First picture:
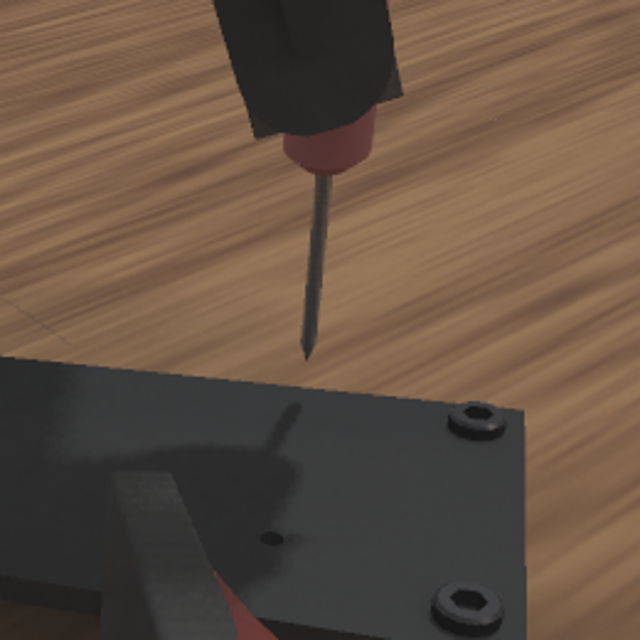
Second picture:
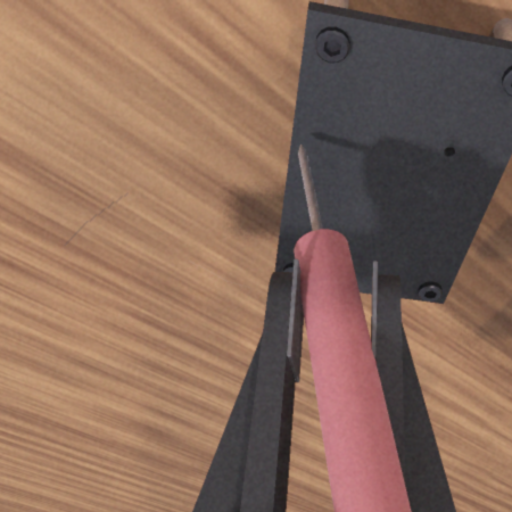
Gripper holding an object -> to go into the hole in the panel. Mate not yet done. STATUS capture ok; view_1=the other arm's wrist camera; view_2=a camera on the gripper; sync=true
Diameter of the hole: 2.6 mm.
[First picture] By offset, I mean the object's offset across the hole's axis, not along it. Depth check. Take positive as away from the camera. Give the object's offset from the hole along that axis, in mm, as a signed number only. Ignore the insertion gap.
+32

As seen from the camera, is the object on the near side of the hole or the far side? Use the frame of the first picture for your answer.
far

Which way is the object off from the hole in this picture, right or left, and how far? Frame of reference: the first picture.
Right, 3 mm

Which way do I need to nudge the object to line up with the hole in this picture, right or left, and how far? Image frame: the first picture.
Left, 3 mm

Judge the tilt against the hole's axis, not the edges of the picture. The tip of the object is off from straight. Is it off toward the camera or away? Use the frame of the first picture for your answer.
away
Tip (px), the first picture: (306, 360)
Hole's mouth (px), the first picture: (271, 538)
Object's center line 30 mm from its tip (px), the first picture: (326, 151)
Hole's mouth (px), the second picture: (449, 151)
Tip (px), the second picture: (301, 144)
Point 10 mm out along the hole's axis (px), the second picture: (453, 181)
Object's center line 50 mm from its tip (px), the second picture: (338, 337)
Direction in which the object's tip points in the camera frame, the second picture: [-0.19, -0.74, 0.65]
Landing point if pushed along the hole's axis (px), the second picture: (303, 129)
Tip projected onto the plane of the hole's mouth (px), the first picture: (304, 395)
